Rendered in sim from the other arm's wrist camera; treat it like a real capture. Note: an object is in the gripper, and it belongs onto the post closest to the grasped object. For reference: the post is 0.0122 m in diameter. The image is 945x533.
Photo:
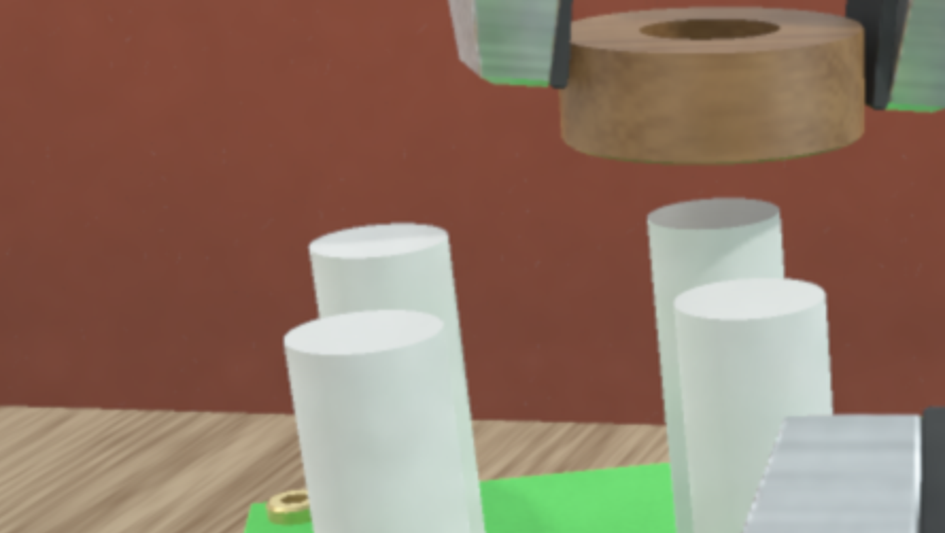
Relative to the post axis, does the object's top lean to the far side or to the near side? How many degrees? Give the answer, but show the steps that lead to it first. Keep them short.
If it were straight, the object would be seen about 79° from end-on
It's seen about 79° from end-on
Its top leans 79 - 79 = 0°
So: 0 degrees

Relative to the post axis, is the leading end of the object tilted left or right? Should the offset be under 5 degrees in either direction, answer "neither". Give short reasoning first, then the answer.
Leading end at [714, 134]
10 mm back along its center line: [709, 23]
If it were straight, that would be at [705, 23]
The difference has a component of 3.8 px right
At about 11.22 px/mm, that's 3.8 / 11.22 = 0.3 mm
Its top leans asin(0.3 / 10) = 2° that way, so its leading end points left
So: neither

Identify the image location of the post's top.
[713, 213]

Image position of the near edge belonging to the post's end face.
[714, 229]

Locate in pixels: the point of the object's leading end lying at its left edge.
[562, 138]

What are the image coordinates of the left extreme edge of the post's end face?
[647, 217]

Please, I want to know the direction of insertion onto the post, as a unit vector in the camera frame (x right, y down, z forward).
[0.03, 0.92, 0.38]

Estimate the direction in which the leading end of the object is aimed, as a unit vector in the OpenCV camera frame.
[0.00, 0.93, 0.37]
